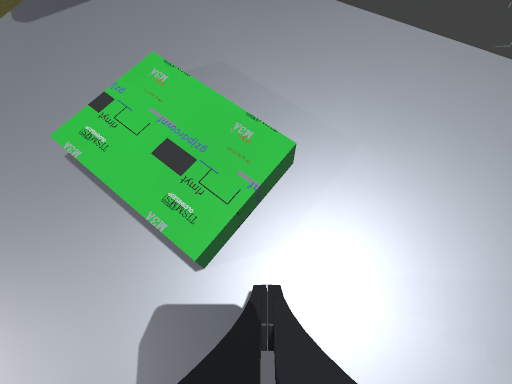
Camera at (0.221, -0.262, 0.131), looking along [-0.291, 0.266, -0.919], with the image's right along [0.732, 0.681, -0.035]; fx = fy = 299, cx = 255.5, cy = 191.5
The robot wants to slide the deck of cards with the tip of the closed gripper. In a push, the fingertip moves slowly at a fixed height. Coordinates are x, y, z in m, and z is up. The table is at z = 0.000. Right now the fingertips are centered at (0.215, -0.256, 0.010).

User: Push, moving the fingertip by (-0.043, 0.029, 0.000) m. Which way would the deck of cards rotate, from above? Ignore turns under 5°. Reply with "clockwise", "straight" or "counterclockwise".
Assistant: counterclockwise

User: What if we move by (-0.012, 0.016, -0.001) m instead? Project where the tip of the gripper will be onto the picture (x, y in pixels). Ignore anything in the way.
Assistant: (272, 244)

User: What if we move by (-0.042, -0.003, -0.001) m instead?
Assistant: (188, 229)
